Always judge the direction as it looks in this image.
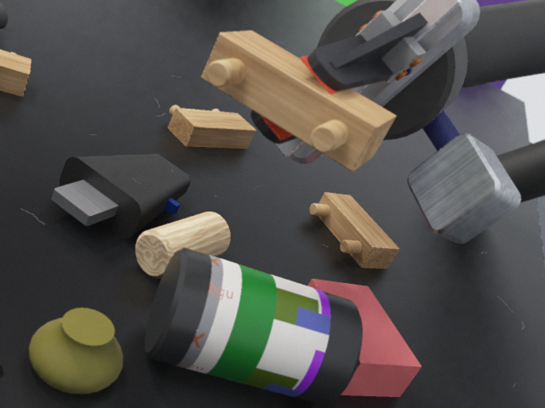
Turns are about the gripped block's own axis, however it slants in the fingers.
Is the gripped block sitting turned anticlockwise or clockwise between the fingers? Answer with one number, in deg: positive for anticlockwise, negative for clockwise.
20
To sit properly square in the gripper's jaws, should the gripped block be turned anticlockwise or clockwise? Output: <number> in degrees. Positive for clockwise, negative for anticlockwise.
20
